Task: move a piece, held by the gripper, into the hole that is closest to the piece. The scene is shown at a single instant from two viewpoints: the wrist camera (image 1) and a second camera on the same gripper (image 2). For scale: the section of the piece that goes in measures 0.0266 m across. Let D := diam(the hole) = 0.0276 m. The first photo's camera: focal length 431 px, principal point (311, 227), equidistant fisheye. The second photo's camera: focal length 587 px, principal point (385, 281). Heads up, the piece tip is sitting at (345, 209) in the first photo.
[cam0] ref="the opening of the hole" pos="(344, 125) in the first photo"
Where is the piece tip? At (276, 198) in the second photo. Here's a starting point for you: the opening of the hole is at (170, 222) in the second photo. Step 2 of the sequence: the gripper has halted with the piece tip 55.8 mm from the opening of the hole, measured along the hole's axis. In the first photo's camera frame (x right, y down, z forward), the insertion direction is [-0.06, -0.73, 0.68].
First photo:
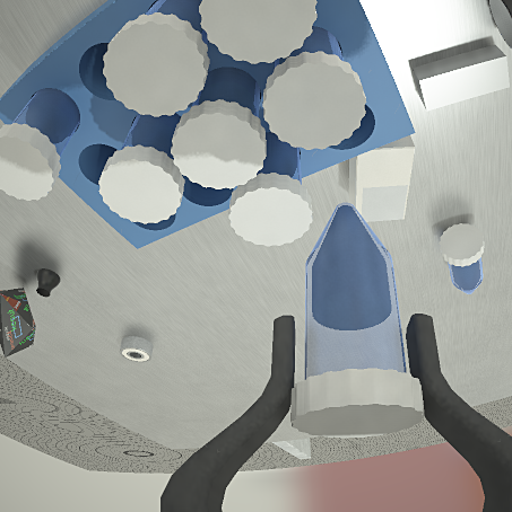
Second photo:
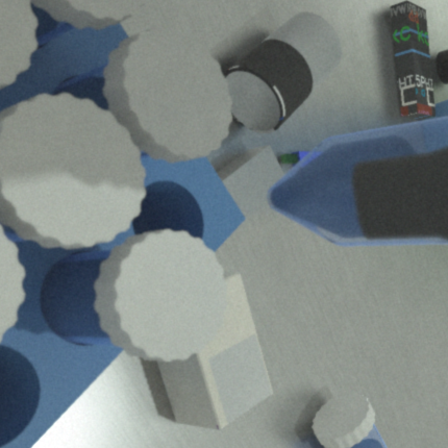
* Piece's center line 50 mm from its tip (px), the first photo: (353, 343)
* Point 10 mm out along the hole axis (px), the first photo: (347, 137)
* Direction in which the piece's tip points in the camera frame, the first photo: [0.00, -0.76, 0.65]
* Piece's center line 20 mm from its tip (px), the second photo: (331, 192)
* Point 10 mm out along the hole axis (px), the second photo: (189, 219)
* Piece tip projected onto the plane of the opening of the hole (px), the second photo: (150, 217)
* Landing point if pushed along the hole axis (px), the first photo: (329, 120)
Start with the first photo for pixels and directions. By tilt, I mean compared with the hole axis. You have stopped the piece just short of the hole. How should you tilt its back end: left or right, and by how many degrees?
Right, 4.0°
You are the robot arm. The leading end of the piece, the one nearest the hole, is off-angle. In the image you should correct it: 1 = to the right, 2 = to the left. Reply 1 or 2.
2
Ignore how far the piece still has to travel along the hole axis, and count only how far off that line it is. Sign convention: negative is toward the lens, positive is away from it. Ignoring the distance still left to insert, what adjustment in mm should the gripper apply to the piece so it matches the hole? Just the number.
4.0
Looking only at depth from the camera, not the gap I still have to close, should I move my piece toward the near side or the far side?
Toward the far side.
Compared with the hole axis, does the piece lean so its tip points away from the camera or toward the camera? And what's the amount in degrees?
Toward, 1.4 deg
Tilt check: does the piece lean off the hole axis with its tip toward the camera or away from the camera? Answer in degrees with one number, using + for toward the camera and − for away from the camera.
+1.4
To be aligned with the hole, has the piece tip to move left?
No
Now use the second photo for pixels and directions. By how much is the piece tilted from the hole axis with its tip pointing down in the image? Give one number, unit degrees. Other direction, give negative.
-2.4
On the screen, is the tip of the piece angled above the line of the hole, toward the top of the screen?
Yes
